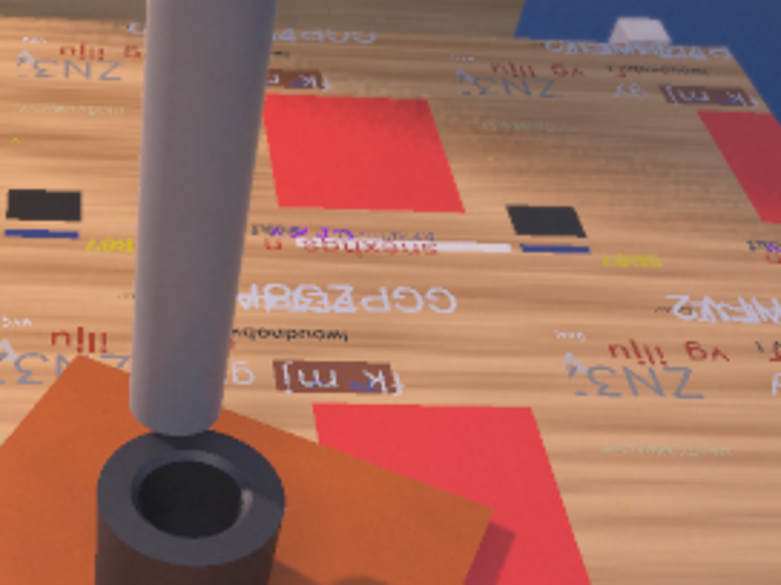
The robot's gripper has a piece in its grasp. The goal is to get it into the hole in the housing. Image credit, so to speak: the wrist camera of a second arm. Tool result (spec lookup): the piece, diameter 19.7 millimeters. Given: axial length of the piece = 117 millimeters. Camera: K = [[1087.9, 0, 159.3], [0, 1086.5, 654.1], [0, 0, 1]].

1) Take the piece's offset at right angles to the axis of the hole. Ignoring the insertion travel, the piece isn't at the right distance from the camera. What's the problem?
It's too far from the camera.

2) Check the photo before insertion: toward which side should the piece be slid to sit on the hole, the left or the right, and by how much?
The right, 5.1 mm
